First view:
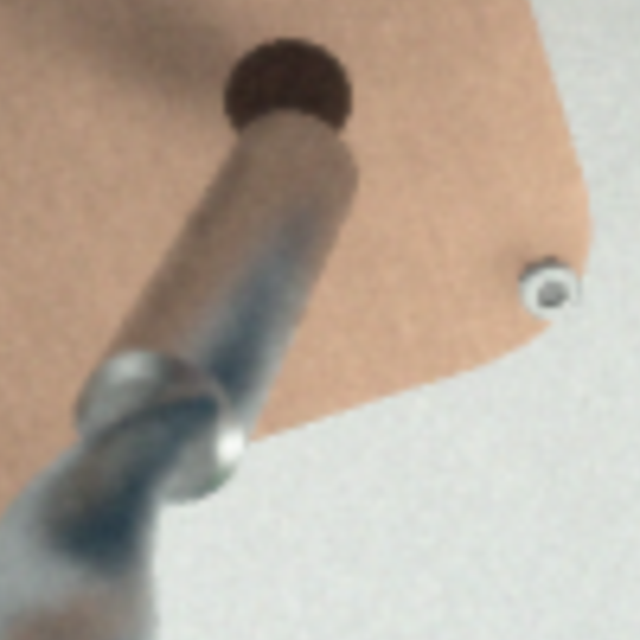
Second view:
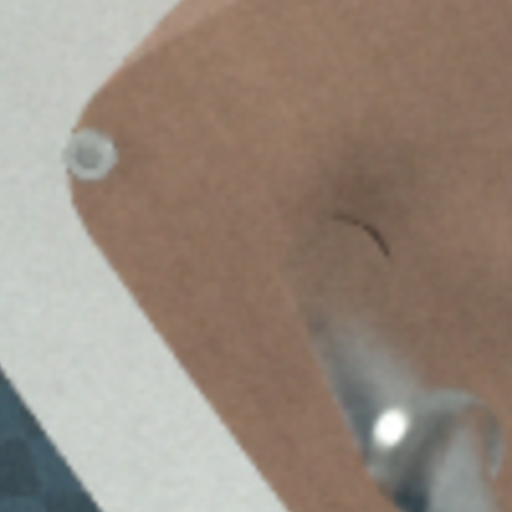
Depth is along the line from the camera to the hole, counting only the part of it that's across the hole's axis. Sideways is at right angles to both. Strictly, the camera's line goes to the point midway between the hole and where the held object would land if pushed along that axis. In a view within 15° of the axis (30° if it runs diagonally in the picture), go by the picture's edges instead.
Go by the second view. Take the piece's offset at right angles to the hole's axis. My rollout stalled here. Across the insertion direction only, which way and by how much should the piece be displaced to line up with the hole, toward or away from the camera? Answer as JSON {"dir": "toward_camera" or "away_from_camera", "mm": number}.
{"dir": "away_from_camera", "mm": 2.8}
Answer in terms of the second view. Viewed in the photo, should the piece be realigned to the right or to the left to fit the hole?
Right
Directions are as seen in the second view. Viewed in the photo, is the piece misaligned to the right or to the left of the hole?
Left
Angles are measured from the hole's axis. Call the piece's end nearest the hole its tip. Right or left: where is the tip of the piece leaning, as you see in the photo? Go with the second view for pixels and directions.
left
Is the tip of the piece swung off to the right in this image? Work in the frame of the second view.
No.
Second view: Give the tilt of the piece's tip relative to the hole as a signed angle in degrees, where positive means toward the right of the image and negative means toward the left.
-16°
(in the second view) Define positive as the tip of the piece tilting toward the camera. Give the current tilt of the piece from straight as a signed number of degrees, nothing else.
-7
